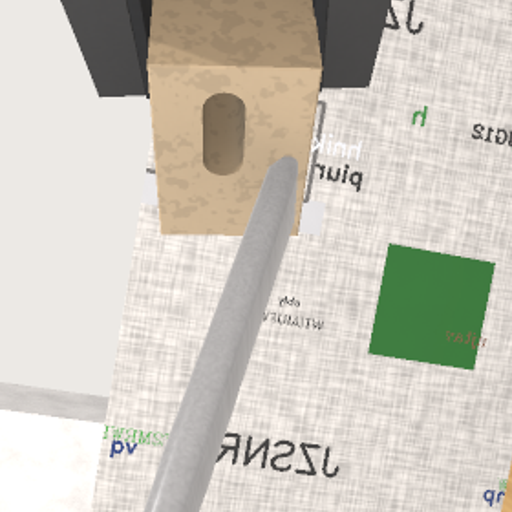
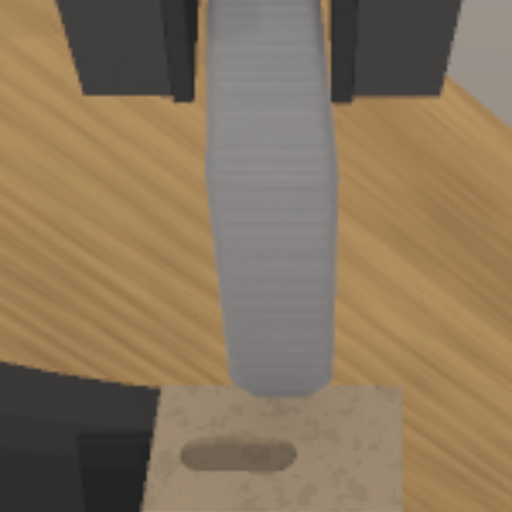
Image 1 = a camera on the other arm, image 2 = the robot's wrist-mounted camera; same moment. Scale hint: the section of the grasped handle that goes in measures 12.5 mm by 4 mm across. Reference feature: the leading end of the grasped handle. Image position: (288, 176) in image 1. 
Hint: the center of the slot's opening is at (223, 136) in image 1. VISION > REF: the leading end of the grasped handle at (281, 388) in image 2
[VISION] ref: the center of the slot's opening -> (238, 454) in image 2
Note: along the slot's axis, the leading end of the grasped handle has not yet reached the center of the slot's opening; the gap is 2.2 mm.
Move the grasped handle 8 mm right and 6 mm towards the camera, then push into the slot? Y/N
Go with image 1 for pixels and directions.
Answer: No. That move goes the wrong way. Tilt the grasped handle's tail end 17 degrees right, pivoting on its leading end. Twist it 3 degrees clockwise, as seen from its tail end. Shift the grasped handle 8 mm left and 6 mm towards the camera. Then push it straight in.
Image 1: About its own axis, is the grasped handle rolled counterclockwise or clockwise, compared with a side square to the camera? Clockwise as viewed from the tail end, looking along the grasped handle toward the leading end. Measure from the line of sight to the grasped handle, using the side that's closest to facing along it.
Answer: counterclockwise
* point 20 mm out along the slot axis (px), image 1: (224, 252)
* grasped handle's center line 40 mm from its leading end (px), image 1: (197, 439)
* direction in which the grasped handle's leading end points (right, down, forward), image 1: [0.27, -0.80, 0.53]
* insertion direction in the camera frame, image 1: [-0.03, -0.81, 0.58]
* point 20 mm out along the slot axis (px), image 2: (223, 331)
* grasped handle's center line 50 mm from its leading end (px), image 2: (270, 131)
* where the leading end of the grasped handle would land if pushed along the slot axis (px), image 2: (282, 401)
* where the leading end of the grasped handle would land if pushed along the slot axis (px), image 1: (287, 165)
